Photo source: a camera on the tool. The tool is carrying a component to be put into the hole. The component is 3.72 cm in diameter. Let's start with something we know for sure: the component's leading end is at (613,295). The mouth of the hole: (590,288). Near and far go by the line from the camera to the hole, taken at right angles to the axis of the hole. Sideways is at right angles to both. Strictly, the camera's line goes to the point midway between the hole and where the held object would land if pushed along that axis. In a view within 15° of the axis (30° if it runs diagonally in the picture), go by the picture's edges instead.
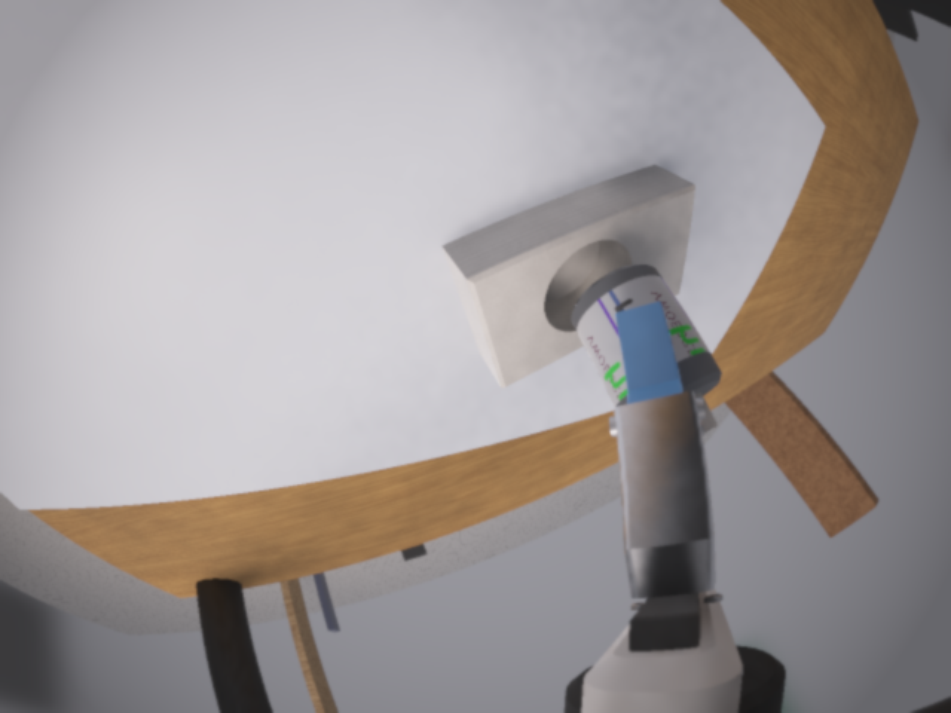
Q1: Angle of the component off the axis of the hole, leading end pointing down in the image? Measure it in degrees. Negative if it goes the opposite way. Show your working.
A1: Leading end at (613,295)
10 mm back along its center line: (627,317)
If it were straight, that would be at (631,311)
The difference has a component of 6.7 px down in the image
At about 2.79 px/mm, that's 6.7 / 2.79 = 2.4 mm
Its rear end leans asin(2.4 / 10) = 14° that way, so its leading end points up in the image
=> -14
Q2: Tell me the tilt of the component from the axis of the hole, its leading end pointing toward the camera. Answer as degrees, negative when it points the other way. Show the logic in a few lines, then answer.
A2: If it were straight, the component would be seen about 56° from end-on
It's seen about 65° from end-on
Its rear end leans 65 - 56 = 9° away from the camera, so its leading end points toward the camera
=> 9
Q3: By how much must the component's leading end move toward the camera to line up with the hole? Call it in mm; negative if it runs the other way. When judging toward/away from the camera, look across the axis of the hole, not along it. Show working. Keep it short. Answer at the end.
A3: Leading end at (613,295), hole at (590,288)
Gap along the axis ≈ 13.8 mm
Pushed straight in, it lands at (591,275)
Its miss has a component of 8.1 px toward the camera
Scale that way ≈ 1.56 px/mm
Offset = 8.1 / 1.56 = 5.2 mm
=> -5.2
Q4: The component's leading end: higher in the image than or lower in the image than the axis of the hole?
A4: Higher
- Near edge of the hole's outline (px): (562,264)
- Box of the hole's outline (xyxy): [543, 239, 631, 331]
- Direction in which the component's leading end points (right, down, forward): [-0.32, -0.84, 0.44]
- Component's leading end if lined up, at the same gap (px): (611,308)
